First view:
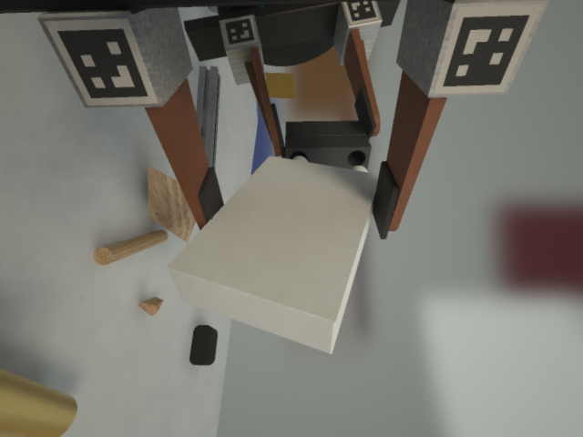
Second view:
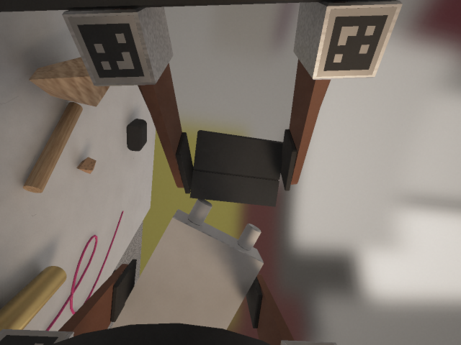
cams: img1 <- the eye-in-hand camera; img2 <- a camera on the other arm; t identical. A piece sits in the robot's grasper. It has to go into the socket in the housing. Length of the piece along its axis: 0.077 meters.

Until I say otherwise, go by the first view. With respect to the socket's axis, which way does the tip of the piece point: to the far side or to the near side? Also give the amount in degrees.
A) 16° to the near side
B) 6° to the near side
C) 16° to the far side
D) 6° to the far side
D
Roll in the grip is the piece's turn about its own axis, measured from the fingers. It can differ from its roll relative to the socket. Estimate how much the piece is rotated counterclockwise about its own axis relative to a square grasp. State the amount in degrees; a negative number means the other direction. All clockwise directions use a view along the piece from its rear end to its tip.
0
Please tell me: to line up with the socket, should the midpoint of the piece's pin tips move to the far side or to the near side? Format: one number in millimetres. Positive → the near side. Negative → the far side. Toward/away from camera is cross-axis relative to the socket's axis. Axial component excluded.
0
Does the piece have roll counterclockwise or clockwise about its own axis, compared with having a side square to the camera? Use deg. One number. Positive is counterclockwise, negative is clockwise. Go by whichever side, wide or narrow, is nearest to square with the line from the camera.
23
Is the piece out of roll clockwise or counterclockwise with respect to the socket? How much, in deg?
Counterclockwise, 1°
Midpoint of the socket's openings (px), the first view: (327, 159)
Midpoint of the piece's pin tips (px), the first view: (329, 167)
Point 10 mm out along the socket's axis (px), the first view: (329, 171)
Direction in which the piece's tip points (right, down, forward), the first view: [0.35, -0.62, 0.70]
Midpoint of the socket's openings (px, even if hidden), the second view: (232, 199)
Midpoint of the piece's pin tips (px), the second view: (230, 214)
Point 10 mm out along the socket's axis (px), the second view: (229, 219)
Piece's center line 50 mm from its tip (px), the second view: (180, 303)
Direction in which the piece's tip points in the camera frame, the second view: [0.49, -0.87, -0.02]
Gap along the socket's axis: 7 mm
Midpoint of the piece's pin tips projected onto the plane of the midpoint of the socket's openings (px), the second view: (232, 199)
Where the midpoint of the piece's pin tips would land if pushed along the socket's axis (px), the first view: (327, 159)
